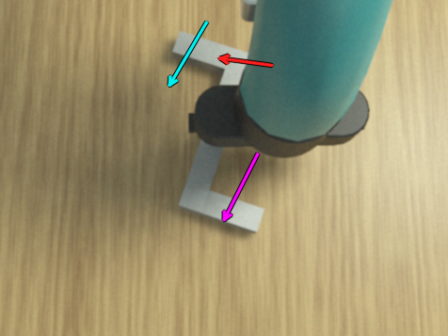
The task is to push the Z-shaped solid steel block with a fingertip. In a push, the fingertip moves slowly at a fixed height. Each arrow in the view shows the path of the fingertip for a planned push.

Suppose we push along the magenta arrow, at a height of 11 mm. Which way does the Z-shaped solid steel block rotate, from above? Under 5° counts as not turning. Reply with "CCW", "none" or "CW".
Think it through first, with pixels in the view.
The push goes from (257, 154) to (224, 219).
In the view, it goes mostly down.
The center of mass is at (216, 130).
The push's line passes right of the center of mass.
Pushing down, right of the center of mass, turns it clockwise.
Answer: CW
